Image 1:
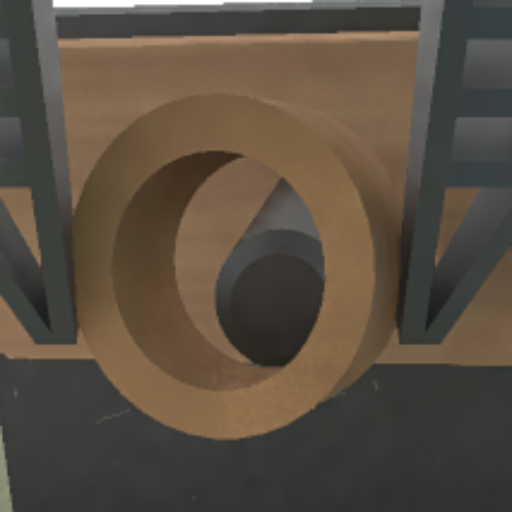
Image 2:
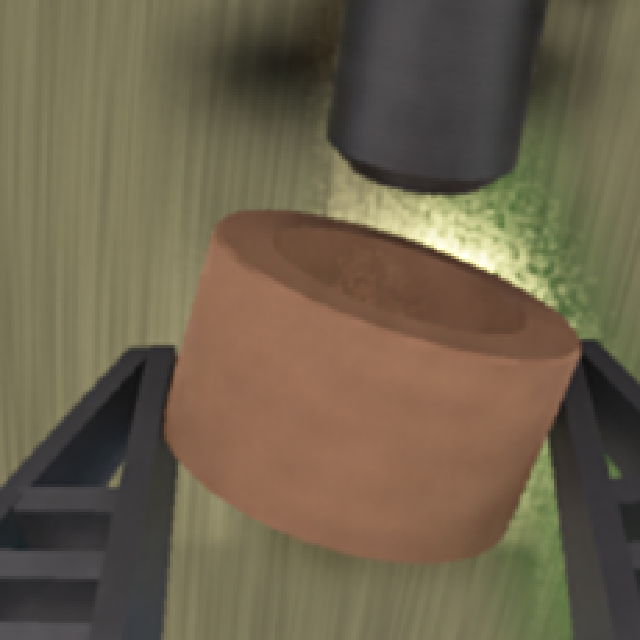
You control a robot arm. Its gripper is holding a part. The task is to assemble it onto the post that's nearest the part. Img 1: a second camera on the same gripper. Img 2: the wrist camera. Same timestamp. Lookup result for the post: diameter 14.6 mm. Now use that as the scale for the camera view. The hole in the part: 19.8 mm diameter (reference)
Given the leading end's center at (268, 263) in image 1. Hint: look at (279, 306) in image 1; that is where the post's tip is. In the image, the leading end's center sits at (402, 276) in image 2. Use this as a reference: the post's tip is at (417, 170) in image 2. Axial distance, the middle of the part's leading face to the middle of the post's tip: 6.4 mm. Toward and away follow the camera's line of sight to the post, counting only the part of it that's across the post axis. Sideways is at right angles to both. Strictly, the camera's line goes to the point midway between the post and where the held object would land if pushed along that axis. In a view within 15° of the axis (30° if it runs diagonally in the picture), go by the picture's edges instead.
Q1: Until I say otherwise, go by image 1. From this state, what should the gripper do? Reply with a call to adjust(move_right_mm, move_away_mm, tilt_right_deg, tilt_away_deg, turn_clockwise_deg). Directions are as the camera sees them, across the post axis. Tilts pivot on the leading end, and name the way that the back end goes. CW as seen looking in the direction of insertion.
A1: adjust(2.9, 4.9, 13, 3, 0)
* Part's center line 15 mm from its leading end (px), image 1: (217, 274)
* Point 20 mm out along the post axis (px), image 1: (253, 363)
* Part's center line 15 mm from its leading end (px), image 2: (341, 453)
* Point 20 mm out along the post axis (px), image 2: (380, 394)
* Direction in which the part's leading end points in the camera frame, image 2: [0.31, -0.89, -0.33]
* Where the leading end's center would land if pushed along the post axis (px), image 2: (415, 195)
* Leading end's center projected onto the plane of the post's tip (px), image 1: (276, 249)
